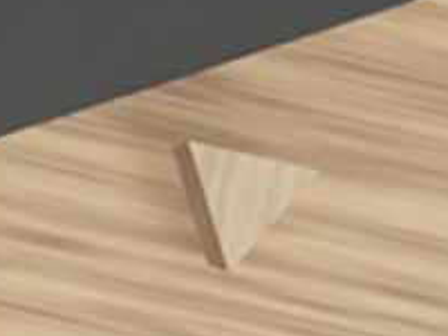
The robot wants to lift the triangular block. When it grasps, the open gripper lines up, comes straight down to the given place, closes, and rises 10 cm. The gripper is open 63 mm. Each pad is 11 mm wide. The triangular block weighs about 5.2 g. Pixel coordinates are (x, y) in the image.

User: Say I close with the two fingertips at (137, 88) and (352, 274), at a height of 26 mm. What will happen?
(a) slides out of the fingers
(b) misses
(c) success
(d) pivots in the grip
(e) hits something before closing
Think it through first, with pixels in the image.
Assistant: Way in: clear.
Between the pads: nothing. They close 6 mm short of it.
Answer: b
